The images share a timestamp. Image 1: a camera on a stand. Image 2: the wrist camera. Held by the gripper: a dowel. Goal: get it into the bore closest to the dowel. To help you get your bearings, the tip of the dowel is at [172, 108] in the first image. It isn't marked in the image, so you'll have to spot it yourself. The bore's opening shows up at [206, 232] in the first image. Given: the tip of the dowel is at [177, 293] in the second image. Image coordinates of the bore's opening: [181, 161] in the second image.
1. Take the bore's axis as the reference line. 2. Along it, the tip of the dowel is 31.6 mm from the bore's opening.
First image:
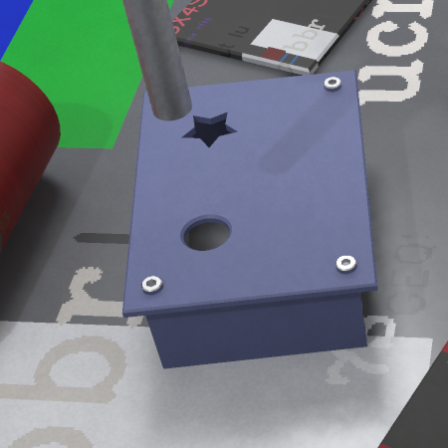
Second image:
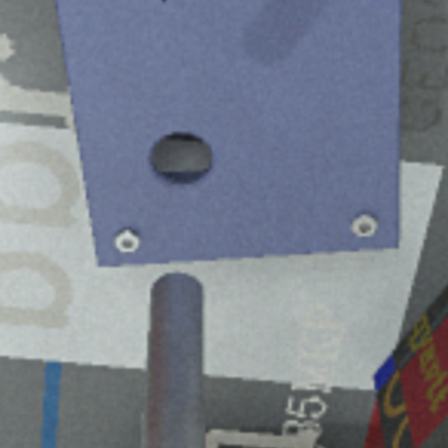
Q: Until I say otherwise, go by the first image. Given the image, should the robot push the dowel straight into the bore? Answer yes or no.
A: No. Move the dowel 0.8 mm away from the camera. Then push it straight in.
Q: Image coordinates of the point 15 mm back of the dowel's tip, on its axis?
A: [154, 37]
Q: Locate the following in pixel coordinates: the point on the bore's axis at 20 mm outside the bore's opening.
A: [186, 154]
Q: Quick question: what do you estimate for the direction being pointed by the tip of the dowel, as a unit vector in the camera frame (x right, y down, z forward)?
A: [0.05, 0.68, 0.74]
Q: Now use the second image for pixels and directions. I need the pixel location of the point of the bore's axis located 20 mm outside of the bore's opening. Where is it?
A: [179, 237]
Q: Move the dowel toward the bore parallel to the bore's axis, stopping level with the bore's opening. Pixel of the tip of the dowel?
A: [181, 165]
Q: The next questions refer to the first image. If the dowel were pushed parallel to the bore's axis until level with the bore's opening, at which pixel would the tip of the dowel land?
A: [205, 235]
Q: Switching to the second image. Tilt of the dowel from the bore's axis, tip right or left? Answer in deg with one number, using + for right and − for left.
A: 0
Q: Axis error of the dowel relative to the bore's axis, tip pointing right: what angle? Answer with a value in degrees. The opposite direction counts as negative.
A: 0
